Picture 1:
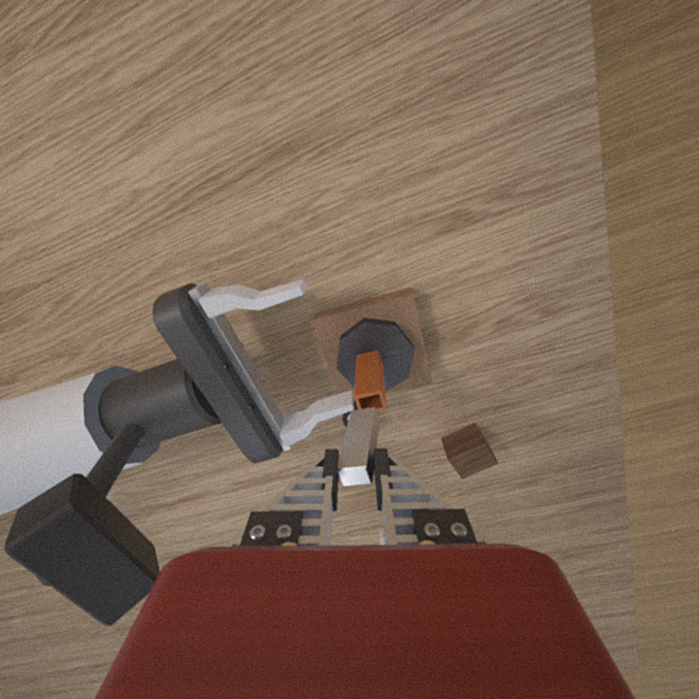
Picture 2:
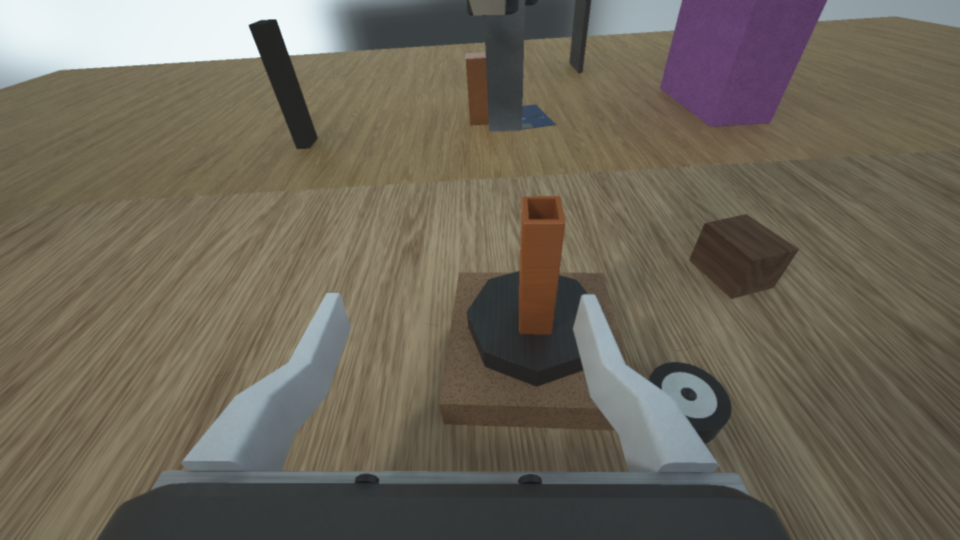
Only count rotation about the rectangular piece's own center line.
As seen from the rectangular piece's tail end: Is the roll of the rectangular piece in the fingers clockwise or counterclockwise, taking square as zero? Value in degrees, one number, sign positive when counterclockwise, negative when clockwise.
16
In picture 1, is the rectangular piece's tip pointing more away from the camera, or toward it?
away
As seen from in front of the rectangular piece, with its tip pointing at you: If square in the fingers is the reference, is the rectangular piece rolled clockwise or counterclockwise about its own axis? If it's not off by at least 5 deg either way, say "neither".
clockwise
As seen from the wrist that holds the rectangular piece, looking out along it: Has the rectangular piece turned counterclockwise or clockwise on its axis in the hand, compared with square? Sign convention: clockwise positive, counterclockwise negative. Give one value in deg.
-16
